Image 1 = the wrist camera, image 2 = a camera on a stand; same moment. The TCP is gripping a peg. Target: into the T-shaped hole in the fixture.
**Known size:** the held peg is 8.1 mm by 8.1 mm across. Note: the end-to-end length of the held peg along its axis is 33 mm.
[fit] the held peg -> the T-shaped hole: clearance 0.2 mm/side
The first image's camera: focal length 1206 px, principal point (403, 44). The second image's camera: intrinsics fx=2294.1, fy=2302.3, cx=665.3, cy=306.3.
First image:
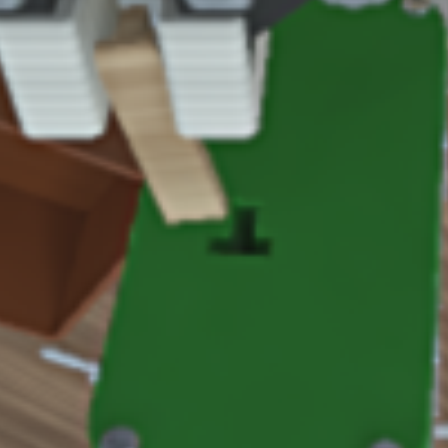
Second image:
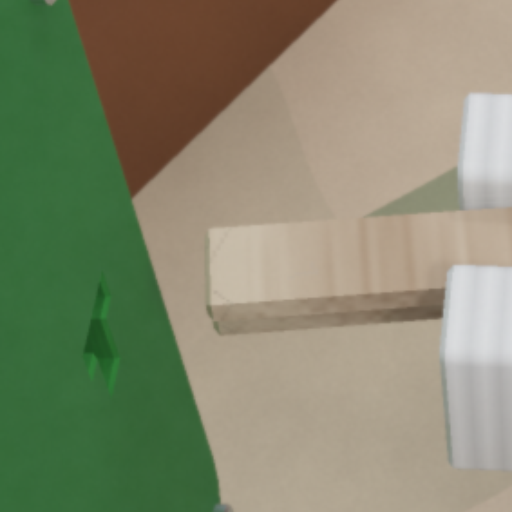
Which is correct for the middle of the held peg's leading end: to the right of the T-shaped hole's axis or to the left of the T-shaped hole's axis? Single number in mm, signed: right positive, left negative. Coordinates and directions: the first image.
-4.9

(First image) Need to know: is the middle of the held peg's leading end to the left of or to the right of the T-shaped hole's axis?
Left

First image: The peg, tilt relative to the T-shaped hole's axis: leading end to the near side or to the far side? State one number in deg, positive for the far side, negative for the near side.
-6.9

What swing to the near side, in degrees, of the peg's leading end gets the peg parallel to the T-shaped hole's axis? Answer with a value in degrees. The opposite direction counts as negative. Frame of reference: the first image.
-6.9

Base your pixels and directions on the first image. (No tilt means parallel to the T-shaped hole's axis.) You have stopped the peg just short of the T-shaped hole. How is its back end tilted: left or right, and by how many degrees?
Left, 7.3°

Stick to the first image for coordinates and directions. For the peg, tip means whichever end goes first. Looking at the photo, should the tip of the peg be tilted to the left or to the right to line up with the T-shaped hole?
To the left.
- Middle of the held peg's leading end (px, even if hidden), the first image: (200, 198)
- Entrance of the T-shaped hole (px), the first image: (242, 227)
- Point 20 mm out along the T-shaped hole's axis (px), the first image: (227, 143)
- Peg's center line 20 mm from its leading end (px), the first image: (158, 98)
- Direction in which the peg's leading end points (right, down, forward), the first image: [0.16, 0.72, 0.68]
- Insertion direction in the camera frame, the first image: [0.00, 0.67, 0.75]
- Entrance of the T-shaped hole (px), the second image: (104, 345)
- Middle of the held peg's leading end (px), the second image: (209, 294)
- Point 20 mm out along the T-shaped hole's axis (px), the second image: (336, 347)
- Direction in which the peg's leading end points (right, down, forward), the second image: [-0.99, 0.08, -0.12]
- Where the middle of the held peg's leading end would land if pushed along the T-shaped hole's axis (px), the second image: (111, 294)
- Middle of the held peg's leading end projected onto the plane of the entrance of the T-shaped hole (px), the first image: (208, 232)

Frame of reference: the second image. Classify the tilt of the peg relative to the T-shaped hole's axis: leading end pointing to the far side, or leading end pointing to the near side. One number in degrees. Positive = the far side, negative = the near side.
-8.9

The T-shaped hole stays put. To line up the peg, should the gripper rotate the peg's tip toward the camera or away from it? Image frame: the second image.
Rotate the tip 8.9° away from the camera.

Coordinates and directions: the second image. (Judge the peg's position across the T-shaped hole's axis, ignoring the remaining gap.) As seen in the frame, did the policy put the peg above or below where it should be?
Above
